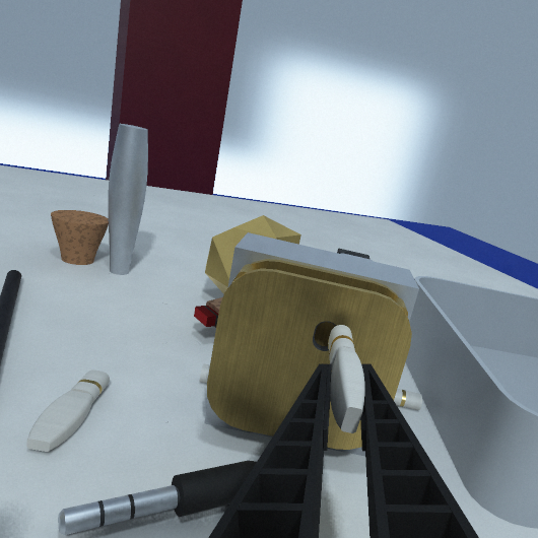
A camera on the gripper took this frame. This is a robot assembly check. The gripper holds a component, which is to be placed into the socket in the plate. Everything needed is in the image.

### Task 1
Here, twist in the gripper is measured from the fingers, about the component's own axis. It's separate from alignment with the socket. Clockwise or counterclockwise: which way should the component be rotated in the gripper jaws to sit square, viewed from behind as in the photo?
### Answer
Counterclockwise
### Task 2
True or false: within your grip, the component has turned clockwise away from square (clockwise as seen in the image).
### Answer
True
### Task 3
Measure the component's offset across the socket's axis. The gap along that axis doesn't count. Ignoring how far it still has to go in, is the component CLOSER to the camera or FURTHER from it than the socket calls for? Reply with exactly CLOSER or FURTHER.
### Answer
CLOSER
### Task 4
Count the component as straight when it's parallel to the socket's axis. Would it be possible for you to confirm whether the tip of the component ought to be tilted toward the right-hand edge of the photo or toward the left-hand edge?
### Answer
It ought to be tilted toward the right-hand edge.
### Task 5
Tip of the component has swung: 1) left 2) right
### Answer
1
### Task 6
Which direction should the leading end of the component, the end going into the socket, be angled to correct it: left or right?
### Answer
right
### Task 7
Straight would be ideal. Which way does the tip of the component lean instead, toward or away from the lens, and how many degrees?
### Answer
Toward the lens, 2°
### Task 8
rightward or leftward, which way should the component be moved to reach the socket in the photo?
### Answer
leftward
